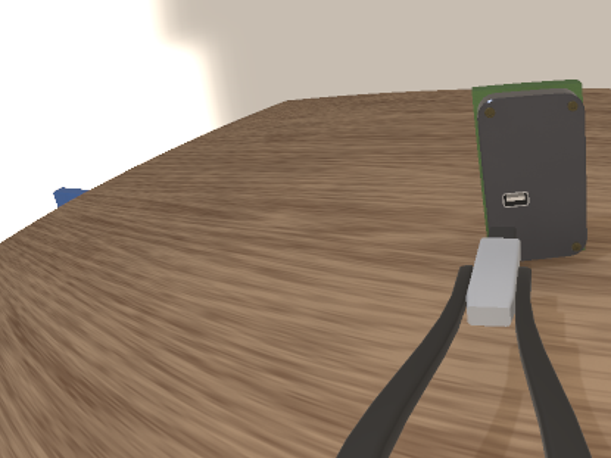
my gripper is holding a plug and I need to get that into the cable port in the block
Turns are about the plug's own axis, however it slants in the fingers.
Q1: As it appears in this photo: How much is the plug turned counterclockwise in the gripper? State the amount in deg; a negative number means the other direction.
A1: 0
